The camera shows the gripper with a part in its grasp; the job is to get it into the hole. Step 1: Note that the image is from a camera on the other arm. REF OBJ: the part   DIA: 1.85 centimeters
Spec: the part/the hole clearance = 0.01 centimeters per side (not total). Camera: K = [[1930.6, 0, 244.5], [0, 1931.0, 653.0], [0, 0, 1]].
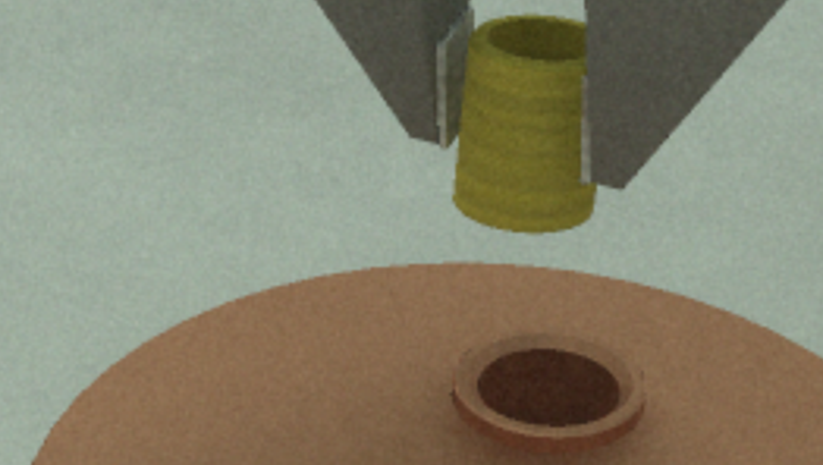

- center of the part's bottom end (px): (522, 202)
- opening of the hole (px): (549, 378)
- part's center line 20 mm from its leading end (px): (541, 53)
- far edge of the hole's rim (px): (552, 340)
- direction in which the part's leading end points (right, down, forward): [-0.03, 0.79, 0.61]
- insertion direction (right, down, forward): [0.02, 0.74, 0.67]
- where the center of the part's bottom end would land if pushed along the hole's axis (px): (513, 313)
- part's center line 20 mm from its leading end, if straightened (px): (535, 58)

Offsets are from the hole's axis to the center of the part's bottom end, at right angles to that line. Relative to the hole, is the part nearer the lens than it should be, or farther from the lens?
Farther

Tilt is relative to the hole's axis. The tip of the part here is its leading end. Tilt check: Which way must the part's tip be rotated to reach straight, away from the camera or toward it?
The tip must be rotated 5° away from the camera.
